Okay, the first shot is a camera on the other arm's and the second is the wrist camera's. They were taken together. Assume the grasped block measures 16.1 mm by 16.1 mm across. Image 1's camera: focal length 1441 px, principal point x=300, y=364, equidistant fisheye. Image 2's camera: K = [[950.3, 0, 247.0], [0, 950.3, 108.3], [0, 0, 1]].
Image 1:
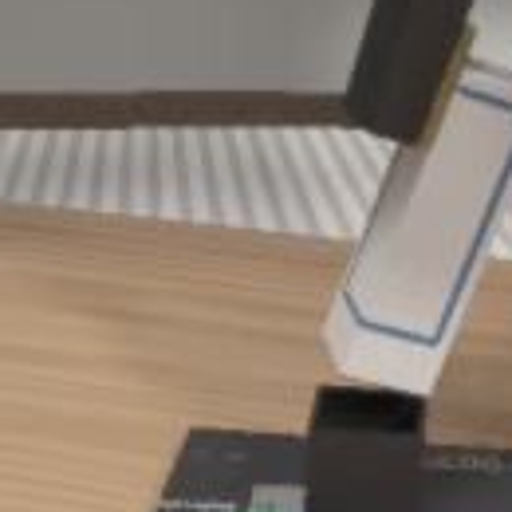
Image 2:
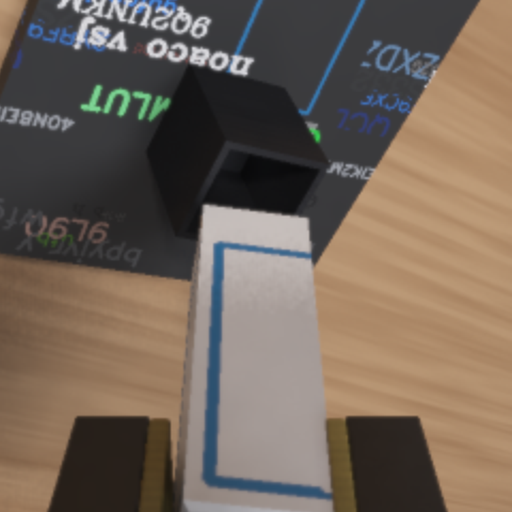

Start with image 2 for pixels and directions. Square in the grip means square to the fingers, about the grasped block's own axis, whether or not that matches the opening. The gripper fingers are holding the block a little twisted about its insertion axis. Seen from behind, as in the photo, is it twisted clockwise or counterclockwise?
Clockwise
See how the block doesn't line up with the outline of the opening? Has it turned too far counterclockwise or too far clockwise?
counterclockwise
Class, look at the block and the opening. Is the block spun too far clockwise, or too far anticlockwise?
anticlockwise
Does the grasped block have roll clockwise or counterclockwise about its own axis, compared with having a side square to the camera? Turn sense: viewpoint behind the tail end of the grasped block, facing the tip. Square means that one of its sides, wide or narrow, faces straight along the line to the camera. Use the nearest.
clockwise
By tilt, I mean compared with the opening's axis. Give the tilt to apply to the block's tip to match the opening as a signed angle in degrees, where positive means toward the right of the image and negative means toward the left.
-14°
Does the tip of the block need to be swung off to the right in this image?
No.
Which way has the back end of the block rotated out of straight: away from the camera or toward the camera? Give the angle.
Toward the camera, 12°
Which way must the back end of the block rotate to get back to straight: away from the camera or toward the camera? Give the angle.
Away from the camera, 12°
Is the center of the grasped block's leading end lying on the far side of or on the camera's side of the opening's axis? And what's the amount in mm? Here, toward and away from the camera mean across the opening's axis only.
4.2 mm to the far side
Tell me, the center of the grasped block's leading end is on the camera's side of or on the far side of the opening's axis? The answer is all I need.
far side
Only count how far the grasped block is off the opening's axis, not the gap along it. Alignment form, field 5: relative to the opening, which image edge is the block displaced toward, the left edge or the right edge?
Left edge
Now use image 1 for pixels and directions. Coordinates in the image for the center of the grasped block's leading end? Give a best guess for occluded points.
x=373, y=367
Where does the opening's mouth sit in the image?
x=369, y=410
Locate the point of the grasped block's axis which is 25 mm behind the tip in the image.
x=426, y=236
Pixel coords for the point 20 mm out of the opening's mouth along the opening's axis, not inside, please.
x=375, y=298
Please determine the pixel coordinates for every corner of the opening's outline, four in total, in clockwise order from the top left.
x=324, y=387, x=420, y=393, x=417, y=434, x=314, y=427
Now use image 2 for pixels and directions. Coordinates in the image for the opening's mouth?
x=253, y=200
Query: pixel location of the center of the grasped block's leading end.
x=247, y=250
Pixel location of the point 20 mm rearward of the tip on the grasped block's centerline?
x=247, y=338
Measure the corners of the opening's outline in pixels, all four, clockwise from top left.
x=230, y=149, x=320, y=169, x=274, y=247, x=185, y=232
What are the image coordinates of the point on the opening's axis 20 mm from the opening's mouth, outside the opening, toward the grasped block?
x=294, y=288
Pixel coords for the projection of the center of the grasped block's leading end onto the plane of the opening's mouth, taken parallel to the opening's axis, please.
x=238, y=228
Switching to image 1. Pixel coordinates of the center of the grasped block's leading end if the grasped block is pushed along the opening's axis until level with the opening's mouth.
x=371, y=396
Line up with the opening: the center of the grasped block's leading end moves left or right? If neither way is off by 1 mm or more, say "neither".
neither
